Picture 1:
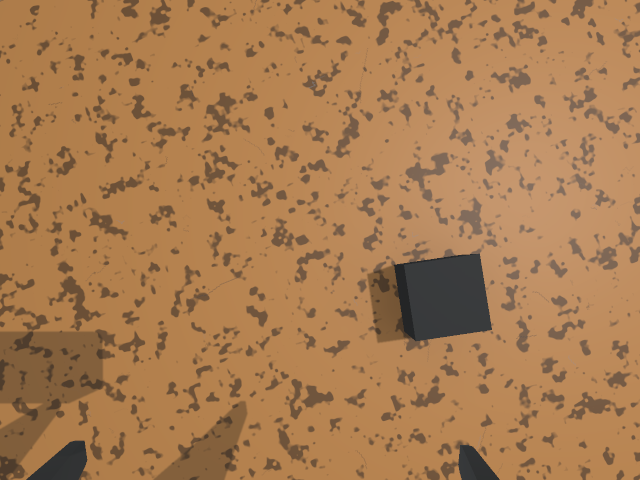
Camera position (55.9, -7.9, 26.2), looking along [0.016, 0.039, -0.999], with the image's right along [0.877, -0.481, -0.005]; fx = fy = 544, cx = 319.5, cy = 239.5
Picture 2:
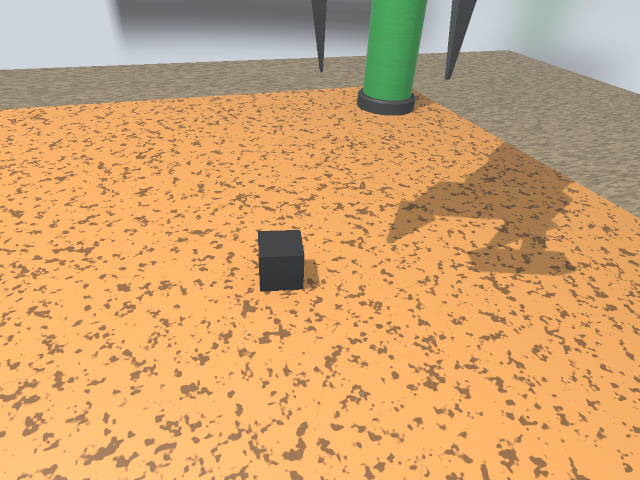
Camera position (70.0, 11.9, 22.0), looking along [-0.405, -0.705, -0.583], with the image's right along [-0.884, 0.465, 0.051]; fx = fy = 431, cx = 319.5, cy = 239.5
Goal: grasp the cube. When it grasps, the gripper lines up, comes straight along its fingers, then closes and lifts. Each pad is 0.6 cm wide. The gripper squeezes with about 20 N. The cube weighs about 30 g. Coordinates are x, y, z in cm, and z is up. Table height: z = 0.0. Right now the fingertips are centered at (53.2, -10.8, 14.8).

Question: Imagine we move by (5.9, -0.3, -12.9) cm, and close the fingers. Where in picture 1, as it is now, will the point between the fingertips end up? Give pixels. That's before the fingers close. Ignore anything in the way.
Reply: (419, 291)

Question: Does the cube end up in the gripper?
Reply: Yes.

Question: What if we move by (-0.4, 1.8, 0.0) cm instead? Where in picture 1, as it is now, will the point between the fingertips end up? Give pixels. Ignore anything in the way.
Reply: (215, 382)

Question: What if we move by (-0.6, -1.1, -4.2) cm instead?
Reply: (284, 445)

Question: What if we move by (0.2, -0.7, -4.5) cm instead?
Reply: (303, 415)
